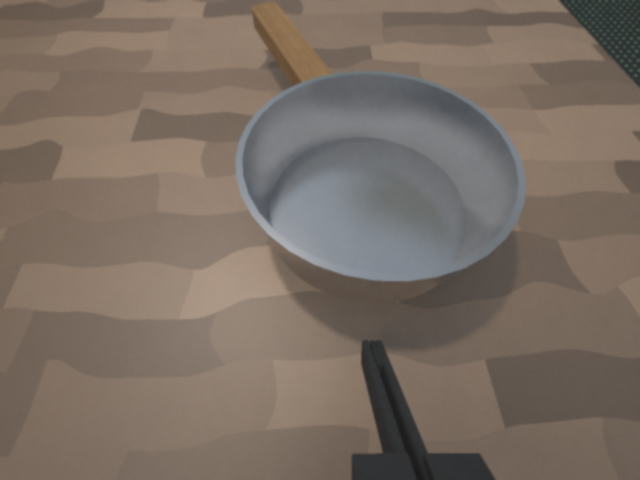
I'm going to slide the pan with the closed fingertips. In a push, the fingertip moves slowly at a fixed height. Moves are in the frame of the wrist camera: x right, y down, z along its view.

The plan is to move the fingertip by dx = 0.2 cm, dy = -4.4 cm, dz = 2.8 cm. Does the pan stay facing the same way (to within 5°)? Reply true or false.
true

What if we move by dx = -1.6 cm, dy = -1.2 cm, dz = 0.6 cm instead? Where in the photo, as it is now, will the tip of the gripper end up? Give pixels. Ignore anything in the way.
[335, 323]

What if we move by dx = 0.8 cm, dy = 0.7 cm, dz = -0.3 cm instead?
[391, 372]
